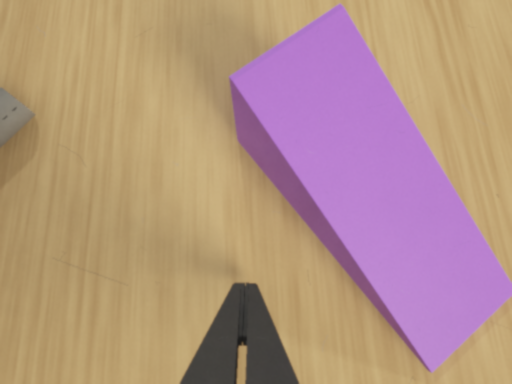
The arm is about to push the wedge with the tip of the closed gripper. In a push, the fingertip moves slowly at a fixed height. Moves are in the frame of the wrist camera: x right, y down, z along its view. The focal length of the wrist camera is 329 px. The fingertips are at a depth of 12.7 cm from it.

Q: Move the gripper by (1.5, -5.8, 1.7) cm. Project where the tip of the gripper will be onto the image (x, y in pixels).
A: (281, 143)

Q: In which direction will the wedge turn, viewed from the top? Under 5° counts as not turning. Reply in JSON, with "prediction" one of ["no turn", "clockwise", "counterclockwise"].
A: {"prediction": "clockwise"}

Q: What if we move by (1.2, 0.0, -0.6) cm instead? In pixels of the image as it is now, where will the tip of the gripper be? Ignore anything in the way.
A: (276, 291)

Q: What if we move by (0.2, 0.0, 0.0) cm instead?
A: (251, 286)

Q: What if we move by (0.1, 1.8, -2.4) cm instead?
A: (244, 364)
